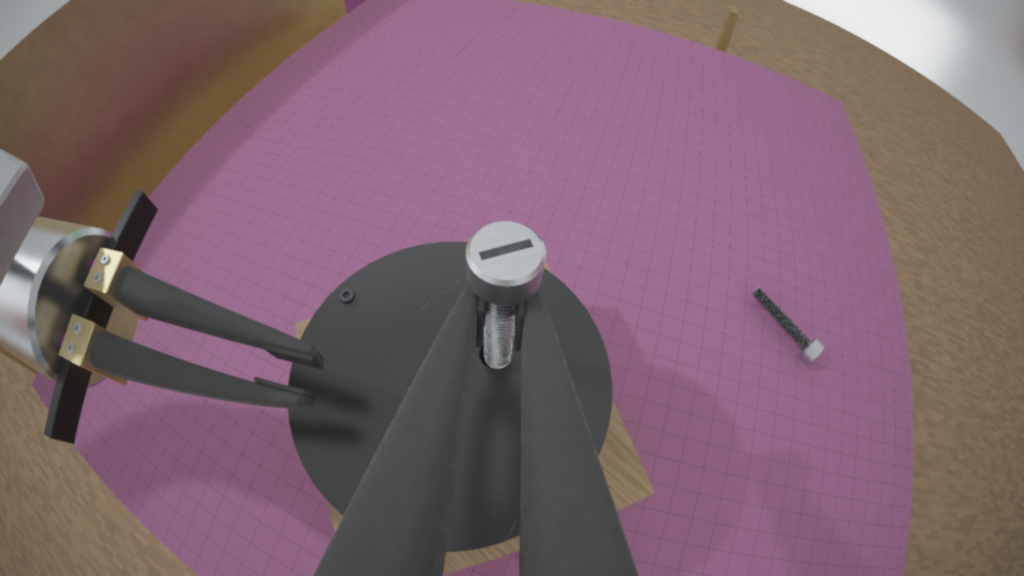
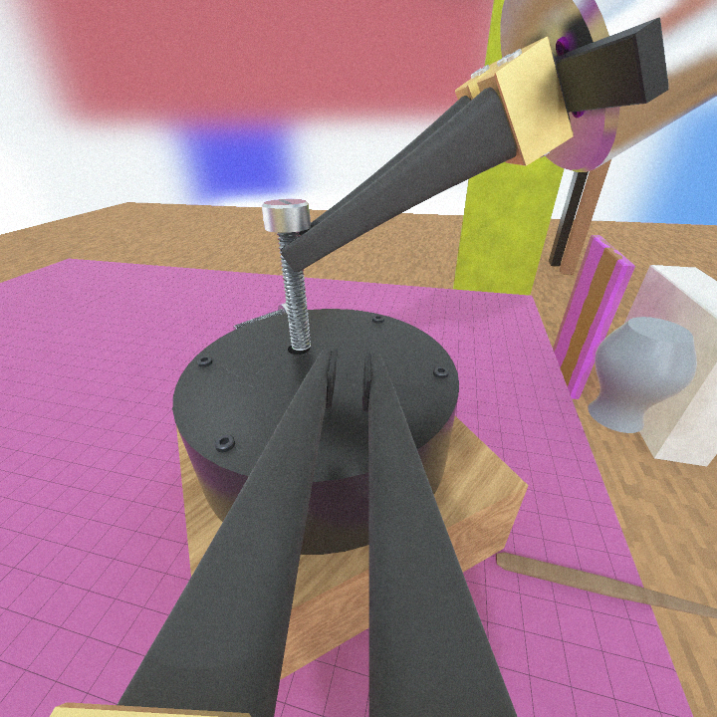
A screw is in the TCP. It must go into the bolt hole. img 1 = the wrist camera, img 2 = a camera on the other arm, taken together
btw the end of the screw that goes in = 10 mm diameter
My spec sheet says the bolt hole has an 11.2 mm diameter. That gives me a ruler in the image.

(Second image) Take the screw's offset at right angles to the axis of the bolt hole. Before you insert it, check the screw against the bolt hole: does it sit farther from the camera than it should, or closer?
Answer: Farther

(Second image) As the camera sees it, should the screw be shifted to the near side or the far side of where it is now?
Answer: the near side

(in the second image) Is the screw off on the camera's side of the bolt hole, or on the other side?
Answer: the other side

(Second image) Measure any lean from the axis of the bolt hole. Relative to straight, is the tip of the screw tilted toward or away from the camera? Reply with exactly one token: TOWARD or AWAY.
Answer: TOWARD

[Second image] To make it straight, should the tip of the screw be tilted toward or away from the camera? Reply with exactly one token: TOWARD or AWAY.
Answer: AWAY

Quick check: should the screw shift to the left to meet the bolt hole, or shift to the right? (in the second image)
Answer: It should shift to the left.

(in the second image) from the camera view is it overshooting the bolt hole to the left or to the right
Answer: to the right
